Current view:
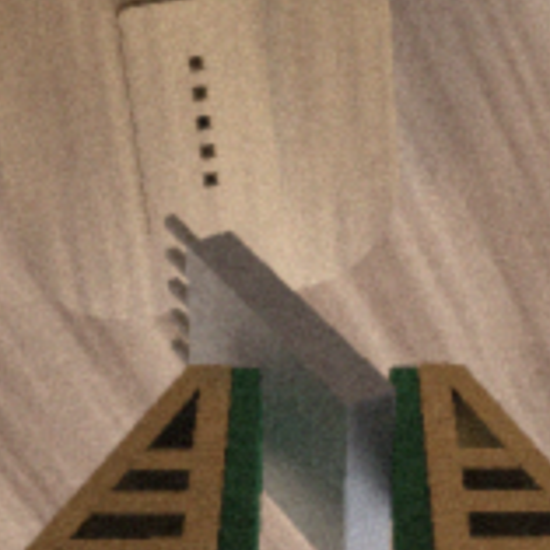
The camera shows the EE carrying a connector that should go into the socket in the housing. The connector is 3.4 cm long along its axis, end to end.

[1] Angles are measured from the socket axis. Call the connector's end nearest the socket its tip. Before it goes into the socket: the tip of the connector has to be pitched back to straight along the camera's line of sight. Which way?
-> Away from the lens
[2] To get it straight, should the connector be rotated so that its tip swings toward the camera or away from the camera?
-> Away from the camera
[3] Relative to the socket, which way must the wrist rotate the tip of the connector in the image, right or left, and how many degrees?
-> Right, 18 degrees
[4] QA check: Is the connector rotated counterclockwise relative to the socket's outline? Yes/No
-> No
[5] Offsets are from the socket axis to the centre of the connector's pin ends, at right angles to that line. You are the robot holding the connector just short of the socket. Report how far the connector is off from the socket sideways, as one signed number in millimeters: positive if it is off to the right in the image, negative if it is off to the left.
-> -8 mm
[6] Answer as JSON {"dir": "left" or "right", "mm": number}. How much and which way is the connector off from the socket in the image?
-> {"dir": "left", "mm": 8}
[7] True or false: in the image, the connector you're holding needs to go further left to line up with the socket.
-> False
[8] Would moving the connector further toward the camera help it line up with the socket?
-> Yes
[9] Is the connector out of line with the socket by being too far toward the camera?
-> No
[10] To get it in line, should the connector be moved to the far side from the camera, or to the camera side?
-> To the camera side, 1 mm.
